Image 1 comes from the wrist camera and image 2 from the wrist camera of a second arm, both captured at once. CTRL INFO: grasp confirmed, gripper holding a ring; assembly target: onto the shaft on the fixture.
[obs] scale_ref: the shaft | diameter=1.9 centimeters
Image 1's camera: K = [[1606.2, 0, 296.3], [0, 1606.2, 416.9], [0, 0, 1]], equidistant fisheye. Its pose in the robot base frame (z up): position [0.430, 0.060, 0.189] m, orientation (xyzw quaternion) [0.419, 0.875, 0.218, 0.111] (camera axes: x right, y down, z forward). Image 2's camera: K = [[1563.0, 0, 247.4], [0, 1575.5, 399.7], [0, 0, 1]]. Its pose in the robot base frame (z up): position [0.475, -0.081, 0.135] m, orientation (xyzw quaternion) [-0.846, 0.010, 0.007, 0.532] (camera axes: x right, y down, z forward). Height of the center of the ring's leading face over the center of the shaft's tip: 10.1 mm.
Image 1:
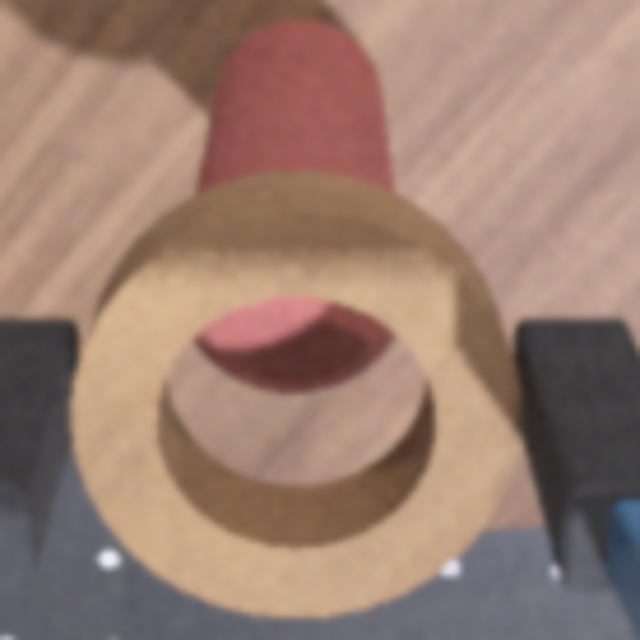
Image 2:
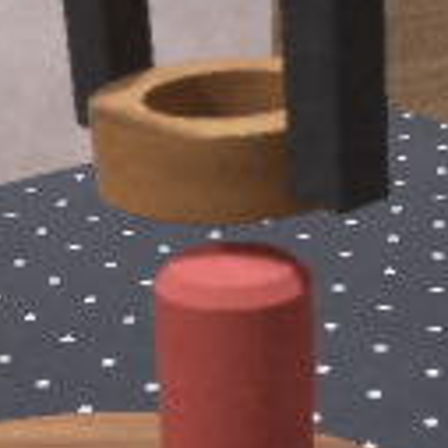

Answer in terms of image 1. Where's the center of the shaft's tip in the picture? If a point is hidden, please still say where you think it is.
[291, 301]

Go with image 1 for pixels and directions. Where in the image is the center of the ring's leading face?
[296, 370]

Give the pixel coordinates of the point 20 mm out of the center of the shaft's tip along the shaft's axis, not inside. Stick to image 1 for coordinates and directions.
[287, 418]

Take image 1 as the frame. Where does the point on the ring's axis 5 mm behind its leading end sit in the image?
[296, 398]

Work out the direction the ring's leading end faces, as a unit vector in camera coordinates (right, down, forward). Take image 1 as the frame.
[0.00, -0.44, 0.90]

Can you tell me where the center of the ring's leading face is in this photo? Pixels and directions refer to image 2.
[234, 177]

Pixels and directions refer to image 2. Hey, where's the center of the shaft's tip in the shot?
[232, 263]

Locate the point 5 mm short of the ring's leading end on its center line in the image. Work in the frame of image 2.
[231, 134]

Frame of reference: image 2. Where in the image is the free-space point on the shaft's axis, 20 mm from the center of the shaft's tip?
[227, 94]

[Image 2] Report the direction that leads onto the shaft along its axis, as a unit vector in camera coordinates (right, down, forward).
[0.02, 0.90, 0.43]

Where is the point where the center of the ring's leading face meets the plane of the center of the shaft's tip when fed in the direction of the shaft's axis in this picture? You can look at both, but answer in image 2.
[237, 259]

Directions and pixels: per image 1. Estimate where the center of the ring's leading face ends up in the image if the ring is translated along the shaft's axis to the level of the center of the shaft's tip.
[298, 314]

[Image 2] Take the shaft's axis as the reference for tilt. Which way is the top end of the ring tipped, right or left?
It's tipped left.

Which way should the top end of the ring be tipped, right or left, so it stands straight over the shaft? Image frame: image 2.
It should be tipped right.

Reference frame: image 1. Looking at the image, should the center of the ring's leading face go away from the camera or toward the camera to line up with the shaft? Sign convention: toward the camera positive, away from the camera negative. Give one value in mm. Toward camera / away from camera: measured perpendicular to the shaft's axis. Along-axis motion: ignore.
1.1

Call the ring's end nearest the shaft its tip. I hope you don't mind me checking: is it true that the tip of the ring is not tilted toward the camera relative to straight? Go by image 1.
Yes

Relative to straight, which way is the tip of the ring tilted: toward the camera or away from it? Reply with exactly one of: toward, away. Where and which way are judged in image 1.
away
